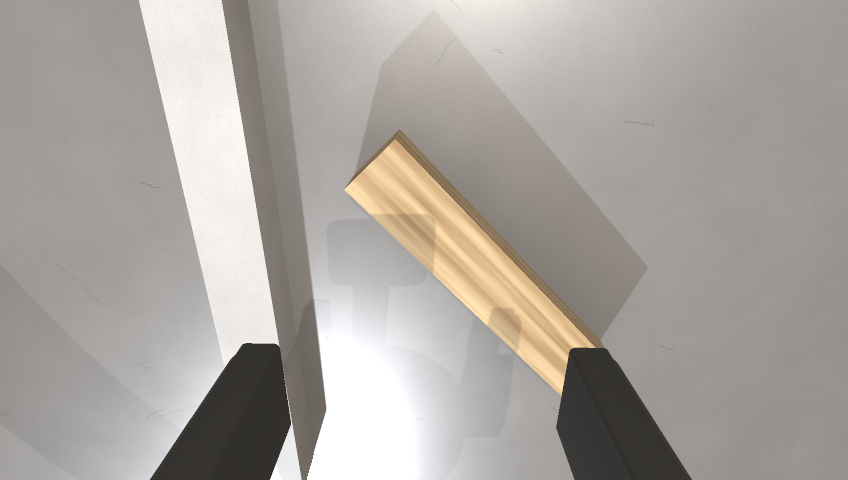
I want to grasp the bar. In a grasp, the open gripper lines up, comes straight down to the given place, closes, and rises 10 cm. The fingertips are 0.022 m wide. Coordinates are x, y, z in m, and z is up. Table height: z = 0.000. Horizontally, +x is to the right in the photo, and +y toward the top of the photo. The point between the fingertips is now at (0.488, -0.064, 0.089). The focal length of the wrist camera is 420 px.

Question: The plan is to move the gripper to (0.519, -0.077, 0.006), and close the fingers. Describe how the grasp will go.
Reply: It's held firmly, and lifts cleanly.

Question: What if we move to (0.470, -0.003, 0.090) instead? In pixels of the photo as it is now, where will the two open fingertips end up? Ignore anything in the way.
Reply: (135, 112) and (500, 116)
